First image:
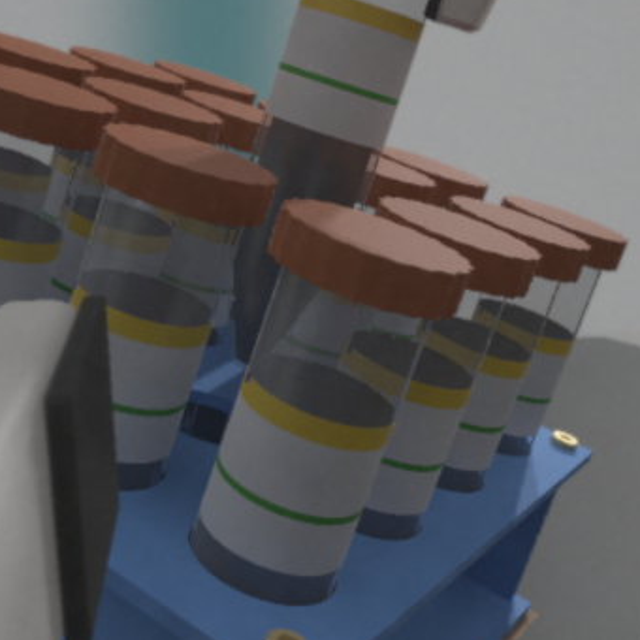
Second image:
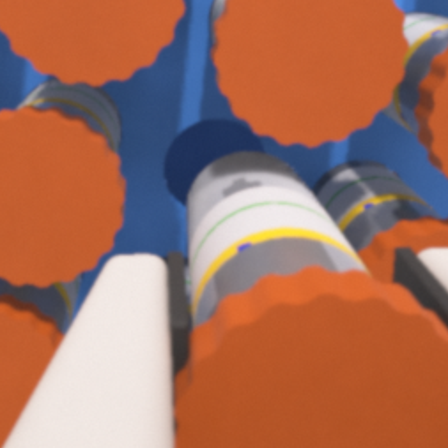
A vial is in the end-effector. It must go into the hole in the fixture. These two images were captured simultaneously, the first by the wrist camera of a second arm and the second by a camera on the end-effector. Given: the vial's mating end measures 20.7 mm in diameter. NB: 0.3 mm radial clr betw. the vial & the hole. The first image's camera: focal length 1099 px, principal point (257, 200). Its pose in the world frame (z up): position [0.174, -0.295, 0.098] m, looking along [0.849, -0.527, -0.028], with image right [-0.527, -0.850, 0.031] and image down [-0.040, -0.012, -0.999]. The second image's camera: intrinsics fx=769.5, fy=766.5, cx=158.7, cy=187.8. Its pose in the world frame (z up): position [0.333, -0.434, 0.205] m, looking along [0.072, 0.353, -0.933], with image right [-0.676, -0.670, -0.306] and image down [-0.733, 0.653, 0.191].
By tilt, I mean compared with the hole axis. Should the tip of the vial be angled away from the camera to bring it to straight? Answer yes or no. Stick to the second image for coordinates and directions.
no
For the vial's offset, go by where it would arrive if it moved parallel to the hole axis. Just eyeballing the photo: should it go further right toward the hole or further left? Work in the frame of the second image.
It should go further left.
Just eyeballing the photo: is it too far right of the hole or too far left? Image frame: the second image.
It's too far right.
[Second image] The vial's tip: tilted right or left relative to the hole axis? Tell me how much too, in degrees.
0 degrees
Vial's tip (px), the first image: (246, 365)
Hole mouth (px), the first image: (208, 416)
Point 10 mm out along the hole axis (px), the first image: (225, 364)
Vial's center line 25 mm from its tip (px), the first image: (291, 228)
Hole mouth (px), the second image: (215, 169)
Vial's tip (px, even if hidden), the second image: (238, 184)
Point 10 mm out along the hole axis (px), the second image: (219, 183)
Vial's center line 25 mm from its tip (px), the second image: (252, 223)
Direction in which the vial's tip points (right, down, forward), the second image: [0.01, -0.25, 0.97]
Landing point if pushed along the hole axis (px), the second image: (232, 169)
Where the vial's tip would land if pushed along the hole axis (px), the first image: (227, 423)
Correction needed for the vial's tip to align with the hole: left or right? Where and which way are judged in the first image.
Left
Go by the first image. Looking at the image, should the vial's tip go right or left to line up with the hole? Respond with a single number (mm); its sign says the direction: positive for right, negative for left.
-3.4
